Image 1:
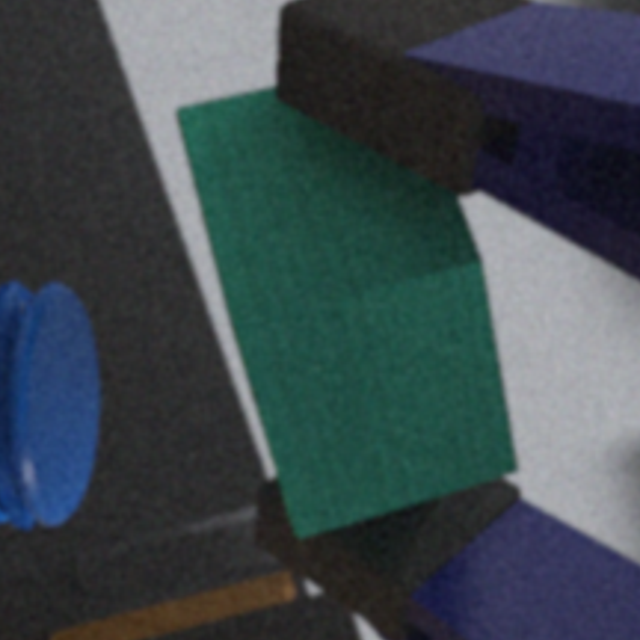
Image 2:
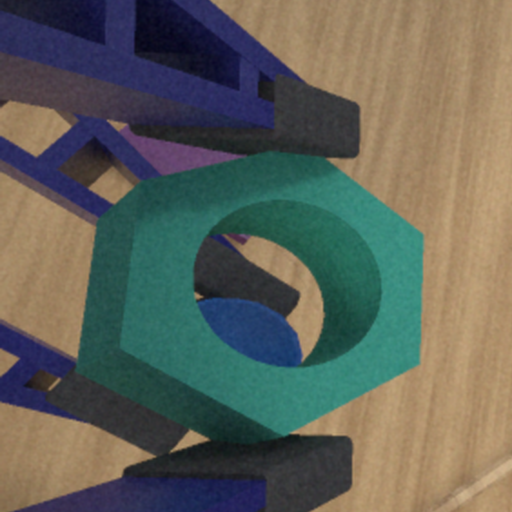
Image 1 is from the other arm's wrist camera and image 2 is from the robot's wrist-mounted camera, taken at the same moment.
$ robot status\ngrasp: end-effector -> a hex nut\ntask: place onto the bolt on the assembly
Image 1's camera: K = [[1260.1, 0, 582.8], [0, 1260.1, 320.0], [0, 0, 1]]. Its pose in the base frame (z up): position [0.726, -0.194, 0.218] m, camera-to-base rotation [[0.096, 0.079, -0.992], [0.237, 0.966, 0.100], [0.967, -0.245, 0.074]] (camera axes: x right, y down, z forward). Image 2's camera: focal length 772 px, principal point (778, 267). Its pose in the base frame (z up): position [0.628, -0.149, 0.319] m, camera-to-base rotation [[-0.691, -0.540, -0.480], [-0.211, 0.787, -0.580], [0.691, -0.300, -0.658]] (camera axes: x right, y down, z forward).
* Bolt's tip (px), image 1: (66, 404)
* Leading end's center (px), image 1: (239, 325)
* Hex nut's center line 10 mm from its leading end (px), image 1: (363, 293)
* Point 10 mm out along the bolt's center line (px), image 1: (194, 403)
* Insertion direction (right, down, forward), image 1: [-1.00, 0.00, -0.10]
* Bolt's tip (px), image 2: (225, 362)
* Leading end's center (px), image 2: (240, 308)
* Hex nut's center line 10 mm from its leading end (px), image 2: (271, 293)
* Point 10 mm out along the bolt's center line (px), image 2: (229, 362)
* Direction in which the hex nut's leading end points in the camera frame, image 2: [-0.79, 0.22, 0.57]
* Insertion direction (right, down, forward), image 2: [-0.62, 0.10, 0.78]
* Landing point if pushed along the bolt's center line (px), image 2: (233, 314)
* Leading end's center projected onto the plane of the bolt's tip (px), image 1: (52, 325)
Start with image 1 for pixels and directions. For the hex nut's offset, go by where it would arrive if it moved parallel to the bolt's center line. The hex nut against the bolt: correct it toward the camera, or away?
away
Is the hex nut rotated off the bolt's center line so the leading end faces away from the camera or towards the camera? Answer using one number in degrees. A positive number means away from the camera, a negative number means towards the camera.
-7
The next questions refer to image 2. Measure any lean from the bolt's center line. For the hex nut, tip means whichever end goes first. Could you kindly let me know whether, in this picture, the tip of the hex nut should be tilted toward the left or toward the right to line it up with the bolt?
The tip should be tilted toward the right.
